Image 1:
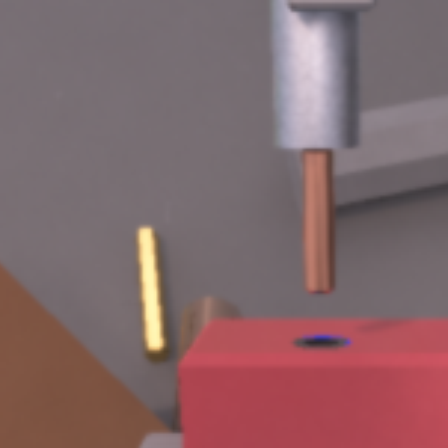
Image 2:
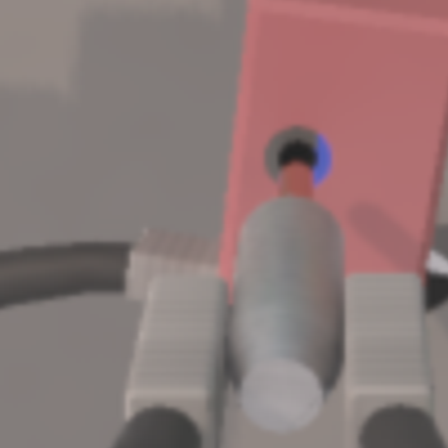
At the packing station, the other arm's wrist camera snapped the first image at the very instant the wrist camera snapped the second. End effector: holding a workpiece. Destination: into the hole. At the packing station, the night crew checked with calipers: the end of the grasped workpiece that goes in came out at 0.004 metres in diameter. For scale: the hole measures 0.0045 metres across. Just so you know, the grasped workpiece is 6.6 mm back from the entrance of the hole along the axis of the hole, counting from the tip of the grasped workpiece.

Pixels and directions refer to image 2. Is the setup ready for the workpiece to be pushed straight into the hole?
Yes. It's lined up and straight, so slide it straight in.
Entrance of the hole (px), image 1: (321, 342)
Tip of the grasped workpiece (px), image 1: (319, 292)
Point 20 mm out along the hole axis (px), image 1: (318, 184)
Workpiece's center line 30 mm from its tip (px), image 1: (316, 41)
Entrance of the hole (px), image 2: (297, 158)
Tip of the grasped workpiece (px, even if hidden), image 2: (296, 179)
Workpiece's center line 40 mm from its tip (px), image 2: (284, 345)
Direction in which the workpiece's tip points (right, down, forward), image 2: [0.02, -0.47, 0.88]
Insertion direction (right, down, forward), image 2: [0.02, -0.47, 0.88]
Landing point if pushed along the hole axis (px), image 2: (297, 157)
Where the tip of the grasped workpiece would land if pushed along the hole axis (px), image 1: (320, 342)
